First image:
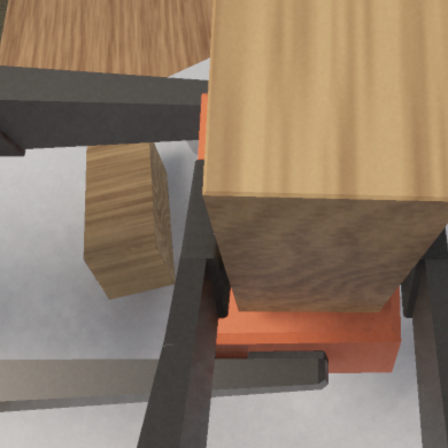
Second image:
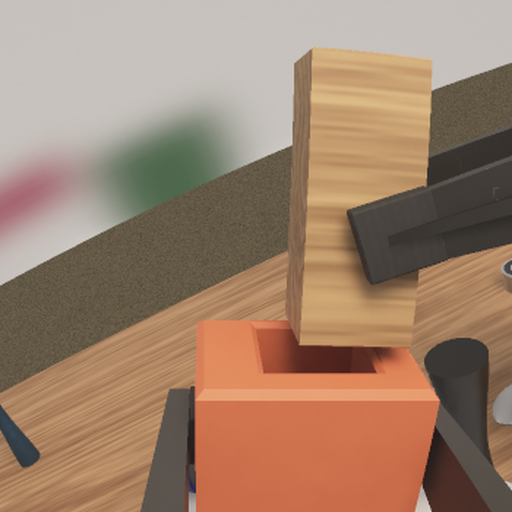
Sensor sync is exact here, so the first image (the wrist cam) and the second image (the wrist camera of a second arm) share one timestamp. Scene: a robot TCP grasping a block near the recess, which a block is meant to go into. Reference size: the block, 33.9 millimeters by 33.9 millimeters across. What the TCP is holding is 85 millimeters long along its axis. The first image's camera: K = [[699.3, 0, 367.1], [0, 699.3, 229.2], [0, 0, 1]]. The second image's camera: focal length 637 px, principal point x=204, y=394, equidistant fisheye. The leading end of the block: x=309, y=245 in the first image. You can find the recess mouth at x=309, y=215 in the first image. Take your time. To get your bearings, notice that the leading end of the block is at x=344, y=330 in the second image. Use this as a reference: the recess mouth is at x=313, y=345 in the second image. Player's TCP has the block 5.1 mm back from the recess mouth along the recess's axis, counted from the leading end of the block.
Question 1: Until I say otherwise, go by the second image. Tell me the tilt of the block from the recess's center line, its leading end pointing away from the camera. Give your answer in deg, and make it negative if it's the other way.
-7

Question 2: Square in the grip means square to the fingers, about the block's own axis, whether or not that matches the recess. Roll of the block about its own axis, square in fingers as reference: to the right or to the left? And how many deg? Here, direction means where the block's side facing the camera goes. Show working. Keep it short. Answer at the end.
Across its leading end, its midline runs from x=293, y=329 to x=393, y=332
Square in the fingers, that would run from x=292, y=329 to x=393, y=332
So it's rolled about 0°
Answer: 0 degrees

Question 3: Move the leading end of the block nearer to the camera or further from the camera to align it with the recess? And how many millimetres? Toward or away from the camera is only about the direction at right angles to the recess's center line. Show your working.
The second image: leading end at x=344, y=330, recess at x=313, y=345
The first image: leading end at x=309, y=245, recess at x=309, y=215
Let g be the gap along the axis, d the offset away from the second image's camera, and s the offset to the right in the second image
s ≈ 9.2 mm
In the second image it looks 5.6 mm out along the axis: 0.91 g + 0.42 d - 0.01 s = 5.6
In the first image it looks -1.8 mm across the axis (right is positive): 0.9 d - 0.44 s = -1.8
Solving: g = 5.1 mm, d = 2.5 mm
Answer: nearer, 2.5 mm

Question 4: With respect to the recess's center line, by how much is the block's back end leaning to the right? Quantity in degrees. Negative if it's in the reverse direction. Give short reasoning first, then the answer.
Leading end at x=344, y=330
50 mm back along its center line: x=354, y=172
If it were straight, that would be at x=357, y=174
The difference has a component of 2.1 px to the left
At about 3.37 px/mm, that's 2.1 / 3.37 = 0.6 mm
Its back end leans asin(0.6 / 50) = 1° that way, so its leading end points to the right
Answer: -1

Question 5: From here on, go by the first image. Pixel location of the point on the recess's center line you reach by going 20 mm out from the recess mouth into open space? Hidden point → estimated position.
x=303, y=188

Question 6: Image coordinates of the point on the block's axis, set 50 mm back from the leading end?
x=321, y=172

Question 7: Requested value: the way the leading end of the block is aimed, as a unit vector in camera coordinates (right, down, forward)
[-0.12, 0.29, 0.95]

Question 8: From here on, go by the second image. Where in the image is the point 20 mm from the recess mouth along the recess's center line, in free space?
x=318, y=286

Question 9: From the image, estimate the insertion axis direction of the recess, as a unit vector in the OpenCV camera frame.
[0.00, 0.87, 0.49]

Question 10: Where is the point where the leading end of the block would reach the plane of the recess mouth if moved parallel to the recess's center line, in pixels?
x=342, y=345

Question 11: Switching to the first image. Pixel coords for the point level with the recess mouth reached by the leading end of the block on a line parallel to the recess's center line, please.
x=311, y=250
